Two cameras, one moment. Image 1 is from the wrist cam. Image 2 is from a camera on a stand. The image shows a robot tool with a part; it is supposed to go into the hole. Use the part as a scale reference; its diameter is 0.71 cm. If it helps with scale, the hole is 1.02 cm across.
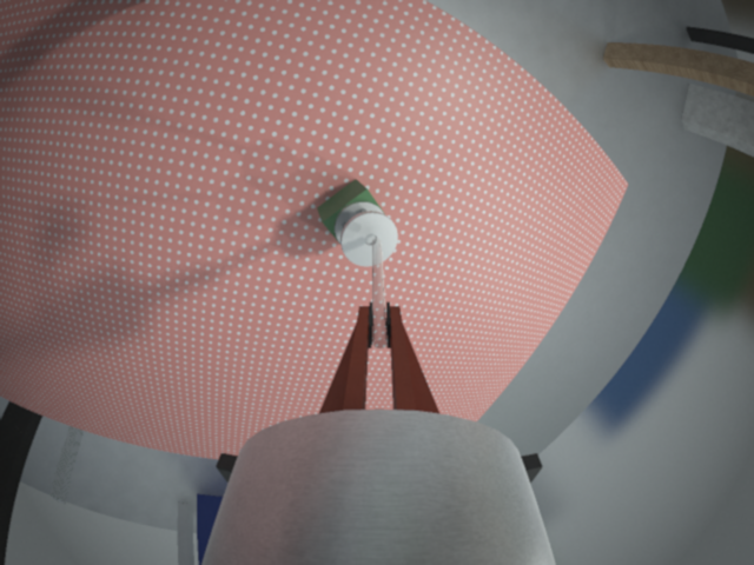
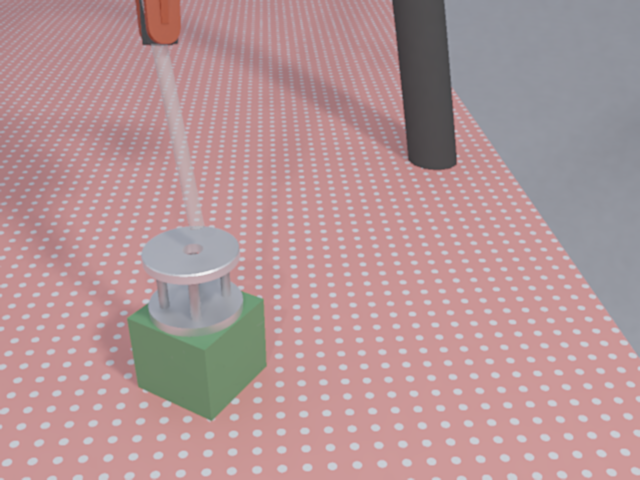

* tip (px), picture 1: (376, 242)
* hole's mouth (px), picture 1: (371, 239)
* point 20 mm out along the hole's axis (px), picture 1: (378, 250)
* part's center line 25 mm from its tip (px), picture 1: (377, 258)
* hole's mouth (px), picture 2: (192, 249)
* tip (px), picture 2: (197, 227)
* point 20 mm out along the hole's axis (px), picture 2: (189, 212)
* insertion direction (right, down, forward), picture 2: [0.00, 0.86, 0.51]
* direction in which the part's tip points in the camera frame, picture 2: [0.15, 0.94, 0.30]
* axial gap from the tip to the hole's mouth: 11.8 mm
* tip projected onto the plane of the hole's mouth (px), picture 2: (199, 249)
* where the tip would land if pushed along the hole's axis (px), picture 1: (372, 236)

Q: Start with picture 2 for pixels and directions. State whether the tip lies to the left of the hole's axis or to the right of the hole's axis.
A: right

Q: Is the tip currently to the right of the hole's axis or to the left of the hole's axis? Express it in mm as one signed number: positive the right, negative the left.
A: 3.0

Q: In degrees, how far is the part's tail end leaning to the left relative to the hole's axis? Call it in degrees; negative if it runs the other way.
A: 6

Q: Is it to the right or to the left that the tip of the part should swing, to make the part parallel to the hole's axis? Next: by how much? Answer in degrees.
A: 6 deg left

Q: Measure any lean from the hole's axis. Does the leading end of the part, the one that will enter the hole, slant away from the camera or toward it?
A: toward

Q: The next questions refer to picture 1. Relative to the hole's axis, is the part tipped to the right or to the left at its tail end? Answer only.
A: left

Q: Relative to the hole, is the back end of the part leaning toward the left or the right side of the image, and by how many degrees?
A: Toward the left side, 16 degrees
